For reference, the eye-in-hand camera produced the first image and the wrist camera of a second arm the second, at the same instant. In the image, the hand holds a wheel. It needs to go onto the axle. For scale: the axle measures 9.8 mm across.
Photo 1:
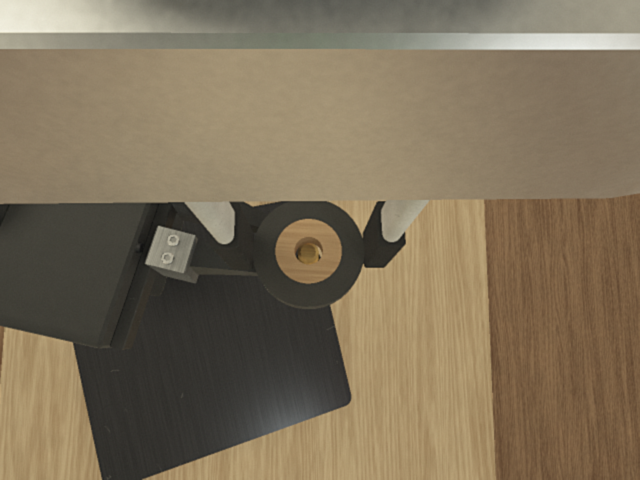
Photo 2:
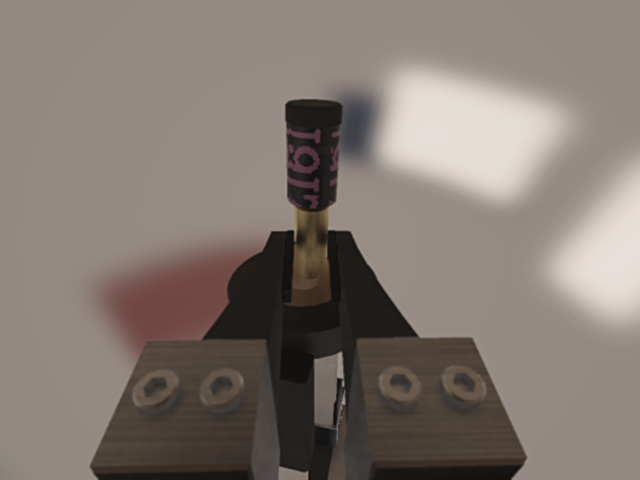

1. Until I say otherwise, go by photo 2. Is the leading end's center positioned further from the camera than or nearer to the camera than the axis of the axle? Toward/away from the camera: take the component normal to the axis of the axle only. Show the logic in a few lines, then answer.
Leading end at [303, 278], axle at [310, 274]
Gap along the axis ≈ 2.2 mm
Pushed straight on, it lands at [303, 272]
Its miss has a component of 1.5 px further from the camera
Scale that way ≈ 1.81 px/mm
Offset = 1.5 / 1.81 = 0.8 mm
So: further

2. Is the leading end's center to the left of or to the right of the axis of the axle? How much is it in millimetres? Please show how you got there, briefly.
Leading end at [303, 278], axle at [310, 274]
Gap along the axis ≈ 2.2 mm
Pushed straight on, it lands at [303, 272]
Its miss has a component of 7.1 px to the left
Scale that way ≈ 3.18 px/mm
Offset = 7.1 / 3.18 = 2.2 mm
So: left, 2.2 mm

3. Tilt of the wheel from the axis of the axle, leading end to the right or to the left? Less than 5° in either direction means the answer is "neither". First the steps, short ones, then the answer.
Leading end at [303, 278]
10 mm back along its center line: [304, 302]
If it were straight, that would be at [303, 302]
The difference has a component of 1.0 px to the right
At about 3.01 px/mm, that's 1.0 / 3.01 = 0.3 mm
Its back end leans asin(0.3 / 10) = 2° that way, so its leading end points to the left
So: neither
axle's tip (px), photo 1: [308, 251]
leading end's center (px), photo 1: [308, 256]
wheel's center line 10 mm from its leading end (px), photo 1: [308, 250]
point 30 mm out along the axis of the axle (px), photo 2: [308, 343]
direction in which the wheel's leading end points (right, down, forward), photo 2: [0.00, -0.88, -0.48]
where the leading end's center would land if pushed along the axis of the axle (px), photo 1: [308, 257]
